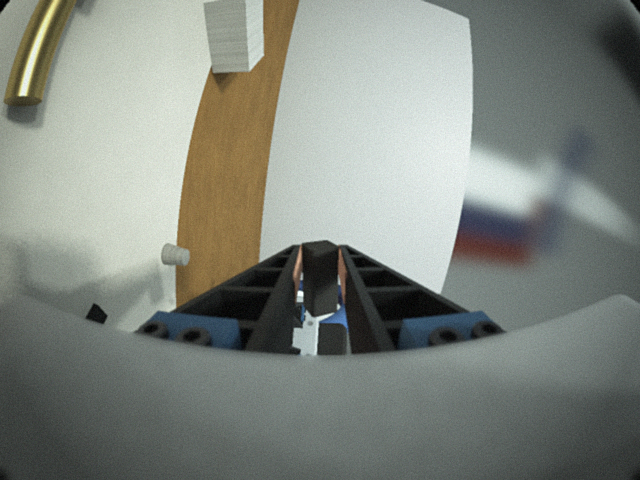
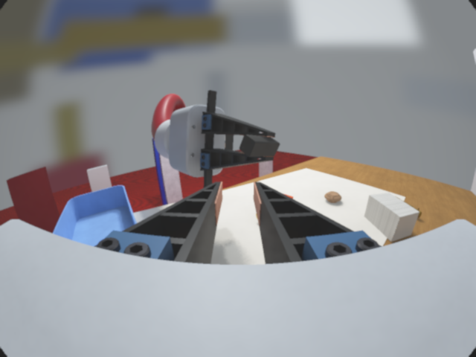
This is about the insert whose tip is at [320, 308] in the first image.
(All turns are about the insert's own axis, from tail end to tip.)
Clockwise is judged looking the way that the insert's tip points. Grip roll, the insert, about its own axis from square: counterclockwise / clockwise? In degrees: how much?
Counterclockwise, 24 degrees
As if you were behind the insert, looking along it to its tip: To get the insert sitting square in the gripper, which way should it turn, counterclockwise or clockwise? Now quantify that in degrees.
Clockwise, 24 degrees
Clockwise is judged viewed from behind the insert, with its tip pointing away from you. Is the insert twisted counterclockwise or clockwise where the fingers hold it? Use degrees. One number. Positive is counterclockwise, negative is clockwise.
24
